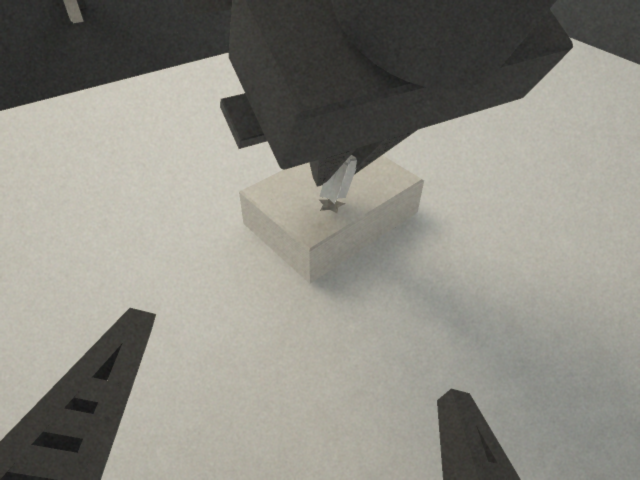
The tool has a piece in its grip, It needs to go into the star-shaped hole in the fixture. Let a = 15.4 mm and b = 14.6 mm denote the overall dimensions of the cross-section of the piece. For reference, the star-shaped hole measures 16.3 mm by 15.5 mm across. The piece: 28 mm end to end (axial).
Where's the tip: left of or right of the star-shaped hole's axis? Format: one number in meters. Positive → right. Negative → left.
0.0000
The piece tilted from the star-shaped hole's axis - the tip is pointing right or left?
left
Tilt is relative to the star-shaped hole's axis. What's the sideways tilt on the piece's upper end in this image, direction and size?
Right, 12°
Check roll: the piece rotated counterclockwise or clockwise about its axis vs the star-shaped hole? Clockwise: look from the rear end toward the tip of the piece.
clockwise
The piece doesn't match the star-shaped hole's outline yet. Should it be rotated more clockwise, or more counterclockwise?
It should be rotated more counterclockwise.
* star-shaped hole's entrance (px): [331, 204]
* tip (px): [331, 195]
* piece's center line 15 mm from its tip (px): [338, 174]
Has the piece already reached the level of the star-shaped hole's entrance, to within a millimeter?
no
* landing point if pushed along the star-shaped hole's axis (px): [331, 204]
